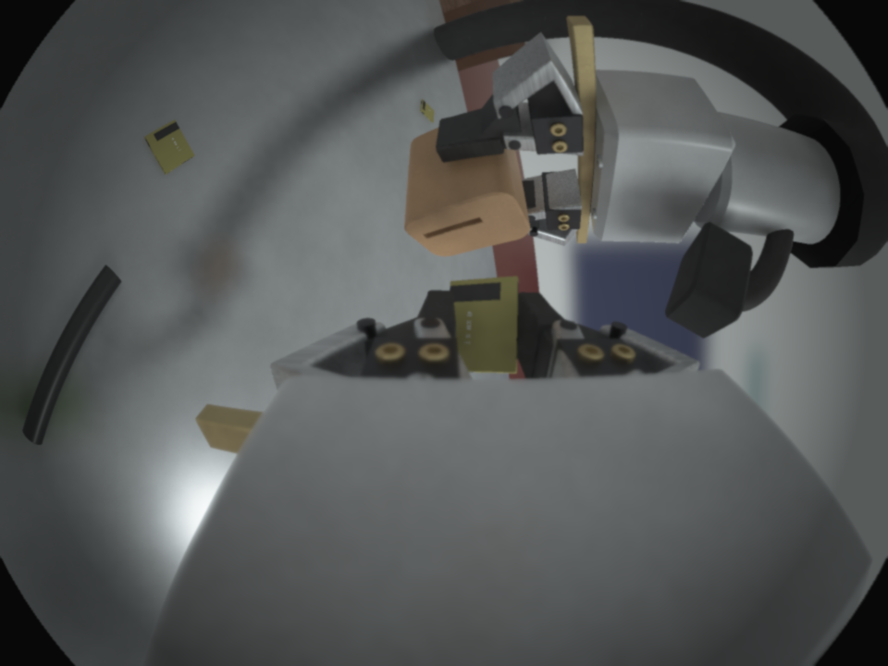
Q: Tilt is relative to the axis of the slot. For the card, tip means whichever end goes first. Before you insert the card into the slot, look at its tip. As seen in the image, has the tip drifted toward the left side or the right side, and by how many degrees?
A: The right side, 5 degrees

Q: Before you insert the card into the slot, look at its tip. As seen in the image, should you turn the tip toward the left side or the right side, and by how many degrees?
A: The left side, 5 degrees

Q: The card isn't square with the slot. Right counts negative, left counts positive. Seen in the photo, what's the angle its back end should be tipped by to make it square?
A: -5°

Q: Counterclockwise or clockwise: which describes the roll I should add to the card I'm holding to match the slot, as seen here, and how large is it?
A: Counterclockwise, 7°.

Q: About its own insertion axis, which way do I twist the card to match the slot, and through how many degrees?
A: Counterclockwise, through 7 degrees.

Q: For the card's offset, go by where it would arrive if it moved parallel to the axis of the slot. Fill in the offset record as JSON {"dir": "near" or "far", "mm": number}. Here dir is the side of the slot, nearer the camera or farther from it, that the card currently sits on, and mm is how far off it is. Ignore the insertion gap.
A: {"dir": "near", "mm": 5}

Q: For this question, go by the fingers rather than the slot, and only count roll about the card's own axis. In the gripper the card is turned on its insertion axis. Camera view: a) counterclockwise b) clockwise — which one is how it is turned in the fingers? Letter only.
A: a

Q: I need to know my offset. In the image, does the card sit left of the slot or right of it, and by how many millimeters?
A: Right of it, 11 mm

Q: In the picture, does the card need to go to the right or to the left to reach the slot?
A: It needs to go to the left.
